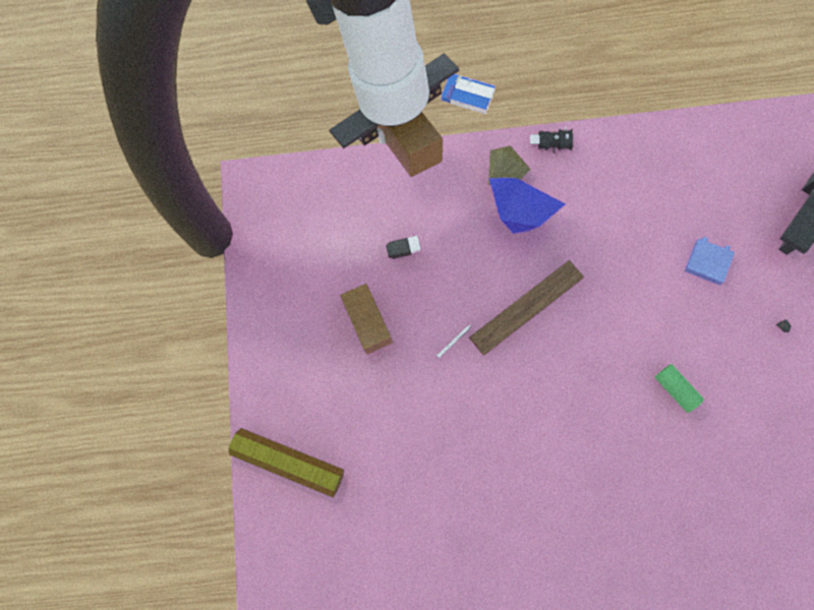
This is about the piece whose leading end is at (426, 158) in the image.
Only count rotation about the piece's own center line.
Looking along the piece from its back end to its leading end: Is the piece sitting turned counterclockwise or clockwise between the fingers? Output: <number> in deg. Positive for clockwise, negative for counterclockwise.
-7
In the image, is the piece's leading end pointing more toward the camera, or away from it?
toward
